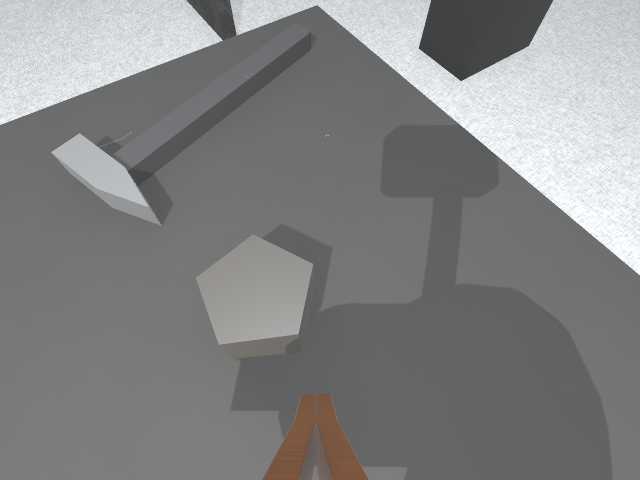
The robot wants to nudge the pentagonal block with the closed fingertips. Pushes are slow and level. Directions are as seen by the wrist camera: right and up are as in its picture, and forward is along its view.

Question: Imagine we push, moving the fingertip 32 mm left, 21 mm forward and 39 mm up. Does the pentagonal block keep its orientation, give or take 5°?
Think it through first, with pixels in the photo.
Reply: The push goes from (316, 412) to (253, 317).
In the photo, it goes mostly up.
The center of mass is at (261, 301).
The push's line passes left of the center of mass.
Pushing up, left of the center of mass, turns it clockwise.
Answer: No.

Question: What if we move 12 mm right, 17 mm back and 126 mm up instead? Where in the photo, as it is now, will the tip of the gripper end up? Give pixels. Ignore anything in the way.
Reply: (343, 128)

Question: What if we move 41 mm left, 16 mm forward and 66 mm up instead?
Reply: (235, 267)
